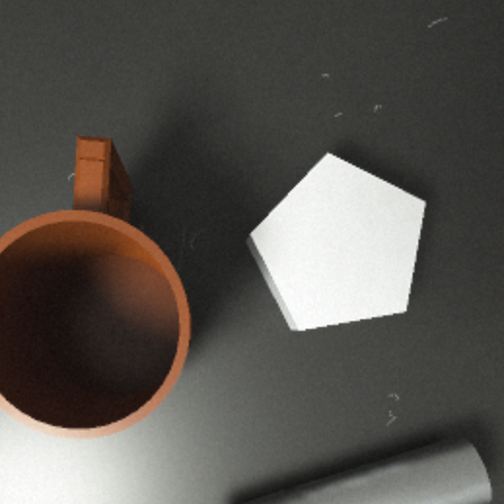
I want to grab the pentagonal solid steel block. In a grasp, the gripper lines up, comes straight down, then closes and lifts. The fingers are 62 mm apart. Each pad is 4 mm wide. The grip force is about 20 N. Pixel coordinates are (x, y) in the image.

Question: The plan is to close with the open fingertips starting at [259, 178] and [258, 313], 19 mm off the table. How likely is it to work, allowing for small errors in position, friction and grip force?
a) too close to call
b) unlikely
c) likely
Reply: b
